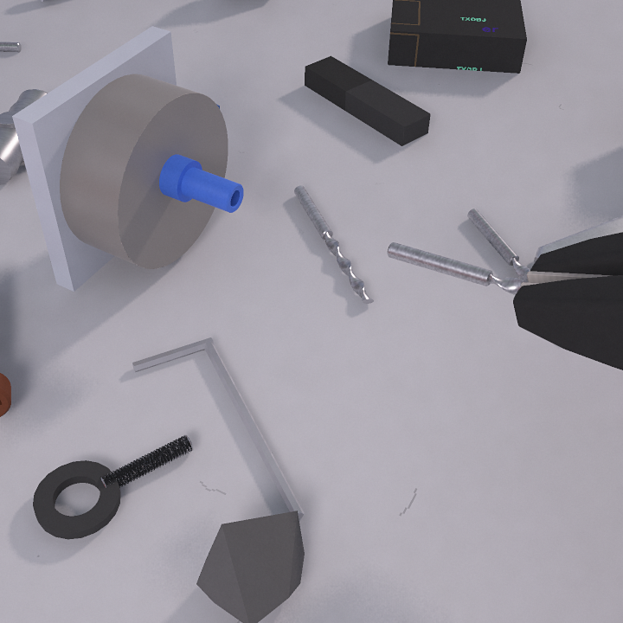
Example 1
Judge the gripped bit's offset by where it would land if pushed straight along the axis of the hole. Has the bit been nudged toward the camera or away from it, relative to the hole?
Toward it
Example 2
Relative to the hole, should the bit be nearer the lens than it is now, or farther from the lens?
Farther
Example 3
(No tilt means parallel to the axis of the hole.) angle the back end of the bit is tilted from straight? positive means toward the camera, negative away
+2°
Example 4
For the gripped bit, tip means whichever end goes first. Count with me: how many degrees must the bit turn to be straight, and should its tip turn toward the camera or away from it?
2 degrees, toward the camera.
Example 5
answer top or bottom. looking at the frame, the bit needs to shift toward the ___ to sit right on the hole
bottom
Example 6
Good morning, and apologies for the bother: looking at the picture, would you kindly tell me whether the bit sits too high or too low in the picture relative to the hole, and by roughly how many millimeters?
Too high, by 1.7 mm
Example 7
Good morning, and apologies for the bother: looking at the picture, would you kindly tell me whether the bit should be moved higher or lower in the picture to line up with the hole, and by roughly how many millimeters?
Lower, by 1.7 mm
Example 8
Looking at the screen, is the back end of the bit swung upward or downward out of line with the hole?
upward
